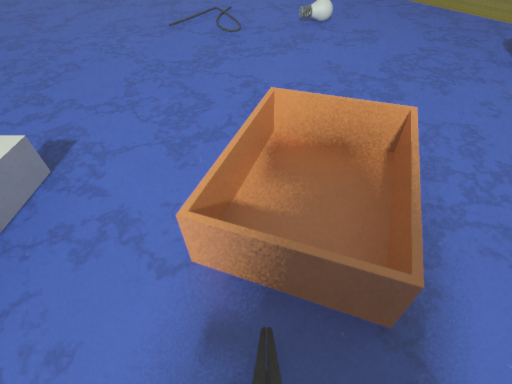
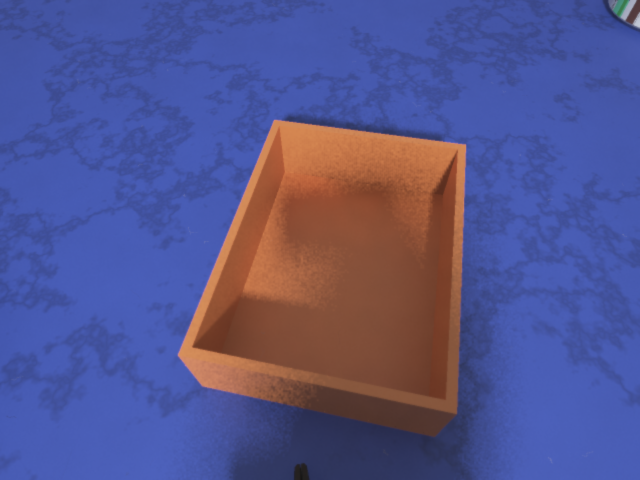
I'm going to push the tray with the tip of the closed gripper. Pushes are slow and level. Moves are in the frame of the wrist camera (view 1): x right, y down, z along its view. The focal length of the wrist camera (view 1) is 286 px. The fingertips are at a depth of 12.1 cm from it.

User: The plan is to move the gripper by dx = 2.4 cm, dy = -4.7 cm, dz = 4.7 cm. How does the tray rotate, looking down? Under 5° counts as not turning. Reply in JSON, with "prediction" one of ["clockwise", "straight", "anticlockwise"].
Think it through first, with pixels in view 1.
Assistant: The push goes from (266, 333) to (304, 213).
In view 1, it goes mostly up.
The center of mass is at (314, 183). Projected to the push's height, it's at (313, 188).
The push's line passes through the center of mass.
Pushing up, through the center of mass, slides it with almost no turn.
Answer: {"prediction": "straight"}

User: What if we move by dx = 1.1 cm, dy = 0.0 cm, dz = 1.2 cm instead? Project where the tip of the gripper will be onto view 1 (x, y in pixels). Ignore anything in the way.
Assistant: (289, 320)
